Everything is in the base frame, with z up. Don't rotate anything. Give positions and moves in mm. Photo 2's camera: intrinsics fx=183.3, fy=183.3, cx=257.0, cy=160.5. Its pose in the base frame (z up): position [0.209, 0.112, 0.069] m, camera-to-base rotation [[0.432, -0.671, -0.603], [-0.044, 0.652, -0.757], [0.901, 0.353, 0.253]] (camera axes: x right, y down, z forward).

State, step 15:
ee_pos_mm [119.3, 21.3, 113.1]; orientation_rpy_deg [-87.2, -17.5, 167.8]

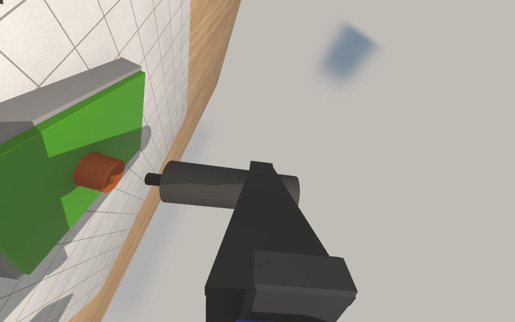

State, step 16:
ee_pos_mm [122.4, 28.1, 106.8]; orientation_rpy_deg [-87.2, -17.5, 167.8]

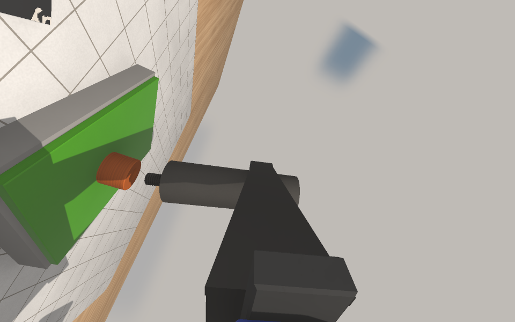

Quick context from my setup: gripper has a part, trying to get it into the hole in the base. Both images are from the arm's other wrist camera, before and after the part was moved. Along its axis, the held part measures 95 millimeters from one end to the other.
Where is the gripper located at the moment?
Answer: [122.4, 28.1, 106.8]
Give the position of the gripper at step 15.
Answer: [119.3, 21.3, 113.1]
